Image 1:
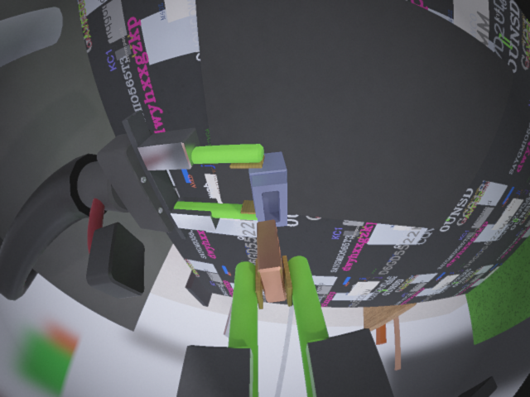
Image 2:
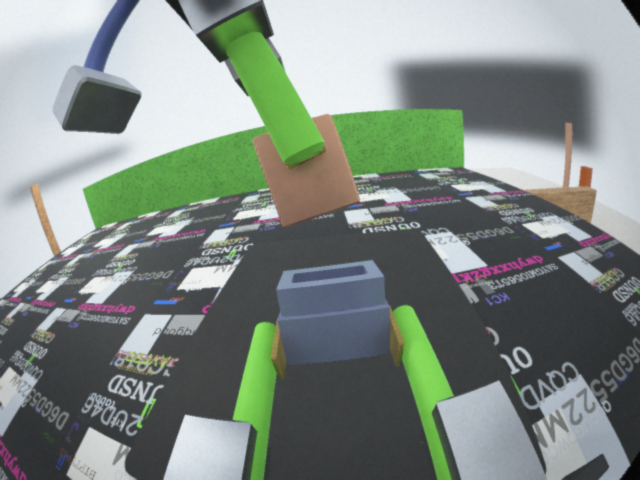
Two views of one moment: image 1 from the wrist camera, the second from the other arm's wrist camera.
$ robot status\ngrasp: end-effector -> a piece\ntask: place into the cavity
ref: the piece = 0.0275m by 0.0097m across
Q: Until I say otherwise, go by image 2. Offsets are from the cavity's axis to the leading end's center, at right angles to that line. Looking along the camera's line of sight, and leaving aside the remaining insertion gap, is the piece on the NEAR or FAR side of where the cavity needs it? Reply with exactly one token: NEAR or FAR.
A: NEAR

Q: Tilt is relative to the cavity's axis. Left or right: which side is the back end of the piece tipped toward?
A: Left

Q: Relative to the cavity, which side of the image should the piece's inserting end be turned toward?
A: Left
